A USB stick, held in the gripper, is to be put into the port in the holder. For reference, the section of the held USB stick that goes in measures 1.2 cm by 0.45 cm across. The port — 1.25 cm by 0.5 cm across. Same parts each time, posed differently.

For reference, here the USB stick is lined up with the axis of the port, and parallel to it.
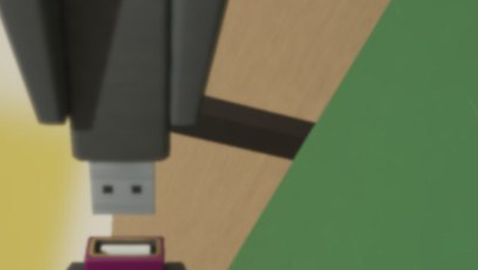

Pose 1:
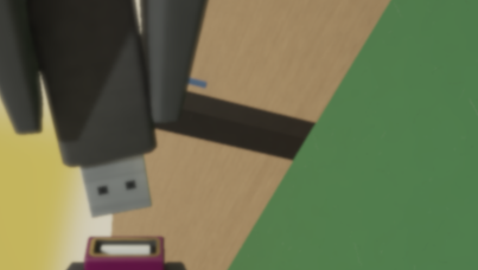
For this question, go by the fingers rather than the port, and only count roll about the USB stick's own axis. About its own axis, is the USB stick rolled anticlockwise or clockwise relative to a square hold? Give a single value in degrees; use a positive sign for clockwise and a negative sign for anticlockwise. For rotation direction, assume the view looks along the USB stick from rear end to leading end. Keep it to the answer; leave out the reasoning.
0
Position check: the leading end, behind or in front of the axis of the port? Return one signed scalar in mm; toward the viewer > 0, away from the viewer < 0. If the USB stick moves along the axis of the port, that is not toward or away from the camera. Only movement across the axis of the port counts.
-2.1

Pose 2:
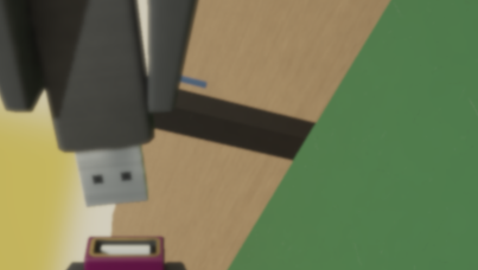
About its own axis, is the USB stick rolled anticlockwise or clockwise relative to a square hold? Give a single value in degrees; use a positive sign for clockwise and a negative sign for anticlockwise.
0
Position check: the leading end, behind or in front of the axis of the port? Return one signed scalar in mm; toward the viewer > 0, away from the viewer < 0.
-1.1

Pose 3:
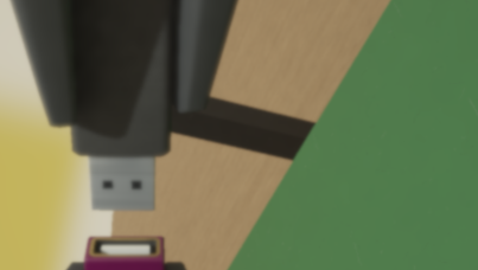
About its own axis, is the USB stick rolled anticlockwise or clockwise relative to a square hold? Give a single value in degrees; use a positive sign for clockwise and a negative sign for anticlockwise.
17
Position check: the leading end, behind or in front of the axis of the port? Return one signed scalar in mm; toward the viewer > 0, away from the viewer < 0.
-0.2

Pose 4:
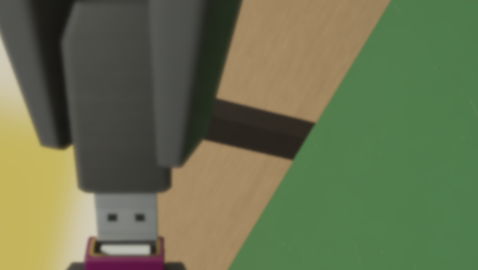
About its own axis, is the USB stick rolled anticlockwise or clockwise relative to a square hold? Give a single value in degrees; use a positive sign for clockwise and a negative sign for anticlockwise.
-19
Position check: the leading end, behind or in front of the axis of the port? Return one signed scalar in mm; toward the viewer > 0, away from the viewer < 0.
-1.3

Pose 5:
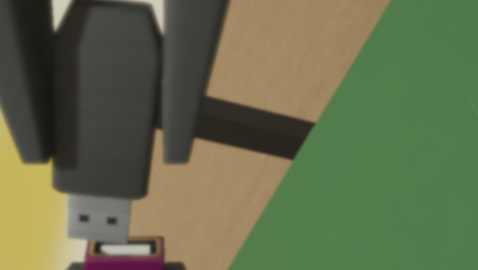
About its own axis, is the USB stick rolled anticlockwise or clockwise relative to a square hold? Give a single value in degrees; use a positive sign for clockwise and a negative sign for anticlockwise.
0
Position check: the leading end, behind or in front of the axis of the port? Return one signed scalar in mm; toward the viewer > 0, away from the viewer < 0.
-0.9

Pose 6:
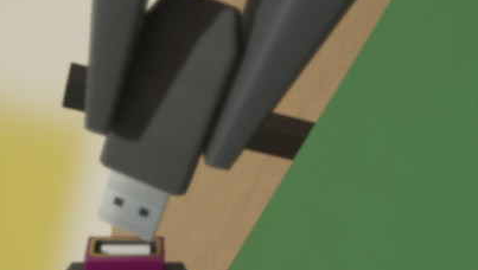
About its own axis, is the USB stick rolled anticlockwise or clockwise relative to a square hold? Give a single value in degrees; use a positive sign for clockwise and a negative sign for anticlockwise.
15
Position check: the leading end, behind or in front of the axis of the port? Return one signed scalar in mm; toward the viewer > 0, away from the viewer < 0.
-2.0

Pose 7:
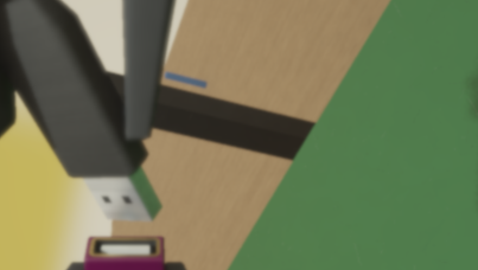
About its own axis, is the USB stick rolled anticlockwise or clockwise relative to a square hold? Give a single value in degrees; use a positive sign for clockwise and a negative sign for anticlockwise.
31
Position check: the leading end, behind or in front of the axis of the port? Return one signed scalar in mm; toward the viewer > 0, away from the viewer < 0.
-3.2
